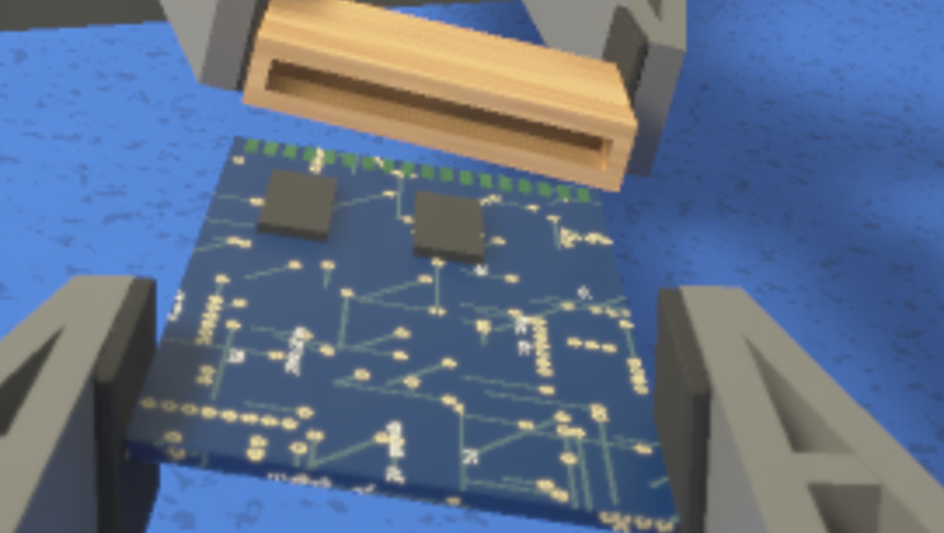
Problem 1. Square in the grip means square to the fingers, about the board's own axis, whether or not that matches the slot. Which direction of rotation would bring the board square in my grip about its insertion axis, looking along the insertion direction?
Counterclockwise
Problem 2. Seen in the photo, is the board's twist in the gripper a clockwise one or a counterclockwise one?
It's a clockwise twist.
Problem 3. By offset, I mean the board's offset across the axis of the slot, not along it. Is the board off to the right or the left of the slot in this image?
The left
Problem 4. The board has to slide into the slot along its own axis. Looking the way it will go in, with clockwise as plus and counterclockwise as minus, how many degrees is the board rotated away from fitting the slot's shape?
-5°
